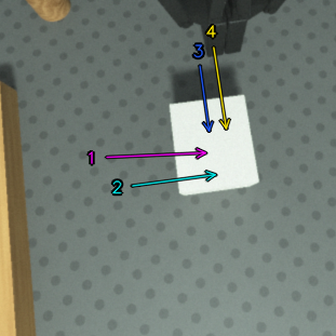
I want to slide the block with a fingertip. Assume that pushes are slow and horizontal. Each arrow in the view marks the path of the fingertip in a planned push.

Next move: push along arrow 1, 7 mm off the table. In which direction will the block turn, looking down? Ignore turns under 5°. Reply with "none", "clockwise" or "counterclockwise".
none
